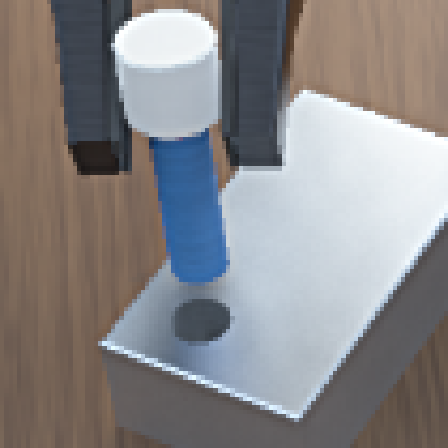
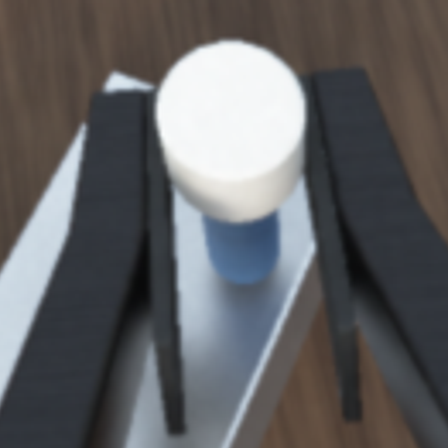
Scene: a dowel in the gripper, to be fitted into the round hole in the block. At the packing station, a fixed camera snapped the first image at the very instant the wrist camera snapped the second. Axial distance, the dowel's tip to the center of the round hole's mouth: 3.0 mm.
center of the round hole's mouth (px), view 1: [200, 320]
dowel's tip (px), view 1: [199, 264]
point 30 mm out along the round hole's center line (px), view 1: [174, 180]
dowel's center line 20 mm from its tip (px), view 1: [183, 160]
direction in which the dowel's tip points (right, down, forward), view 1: [0.02, 0.71, 0.71]
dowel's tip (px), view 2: [243, 247]
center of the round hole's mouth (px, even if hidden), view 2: [237, 194]
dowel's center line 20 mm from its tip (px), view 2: [237, 187]
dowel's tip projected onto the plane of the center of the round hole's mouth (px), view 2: [244, 258]
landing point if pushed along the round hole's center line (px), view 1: [202, 278]
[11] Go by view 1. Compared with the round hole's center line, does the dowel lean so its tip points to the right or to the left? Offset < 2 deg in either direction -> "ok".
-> ok
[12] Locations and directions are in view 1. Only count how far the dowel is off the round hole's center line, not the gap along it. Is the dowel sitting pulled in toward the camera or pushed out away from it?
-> Pushed out away from the camera, 8.5 mm.
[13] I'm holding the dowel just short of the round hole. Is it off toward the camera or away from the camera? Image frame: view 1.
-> It's off away from the camera.
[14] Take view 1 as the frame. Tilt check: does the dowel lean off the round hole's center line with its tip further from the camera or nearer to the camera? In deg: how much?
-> 7 deg nearer
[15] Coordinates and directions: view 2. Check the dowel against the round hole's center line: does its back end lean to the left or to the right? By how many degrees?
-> 0 deg
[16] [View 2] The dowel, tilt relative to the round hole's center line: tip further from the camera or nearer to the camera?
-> further
